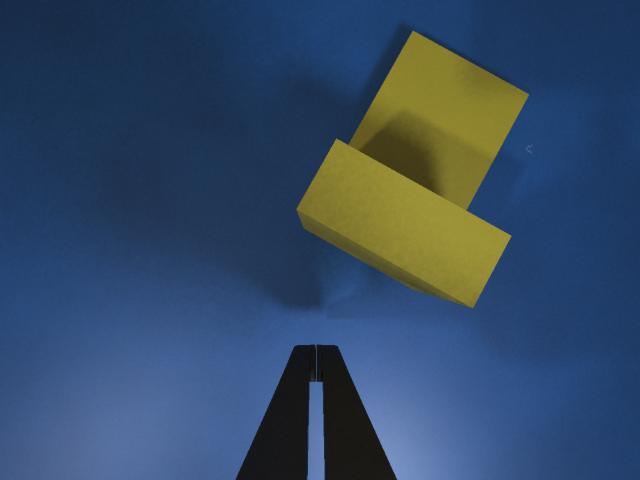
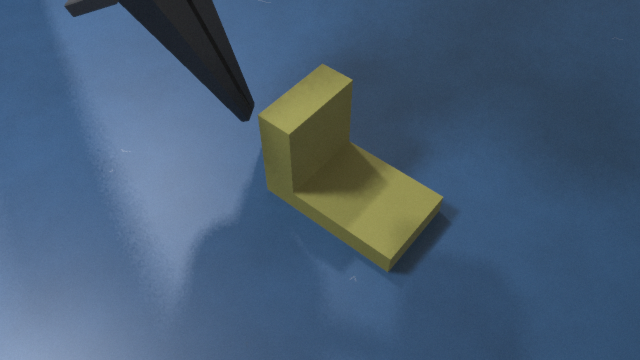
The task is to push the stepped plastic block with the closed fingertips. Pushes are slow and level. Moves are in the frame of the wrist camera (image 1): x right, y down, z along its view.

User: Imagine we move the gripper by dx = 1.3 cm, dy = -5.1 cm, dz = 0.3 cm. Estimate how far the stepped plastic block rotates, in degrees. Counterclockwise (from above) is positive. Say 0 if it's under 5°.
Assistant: -11
